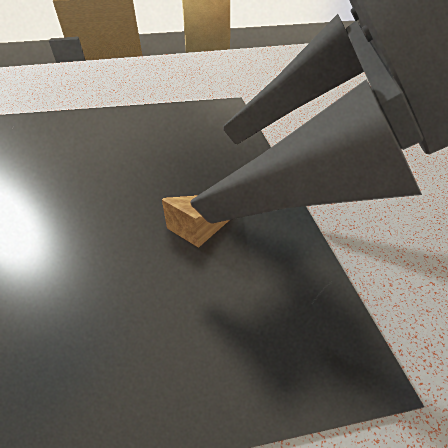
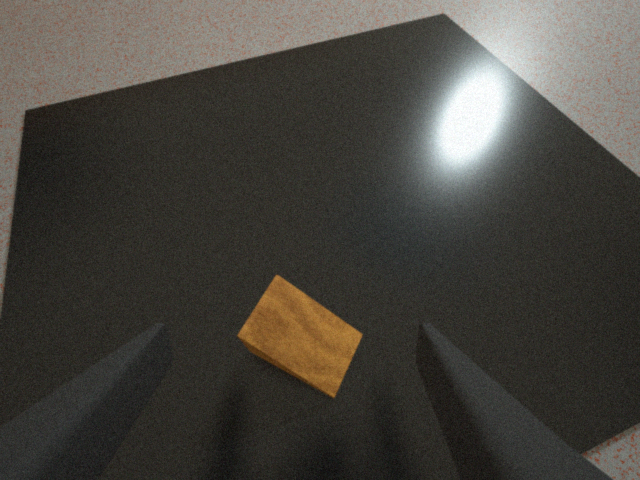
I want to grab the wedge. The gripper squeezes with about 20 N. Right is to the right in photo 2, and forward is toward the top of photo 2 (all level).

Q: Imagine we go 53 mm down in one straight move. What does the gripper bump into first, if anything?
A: The table
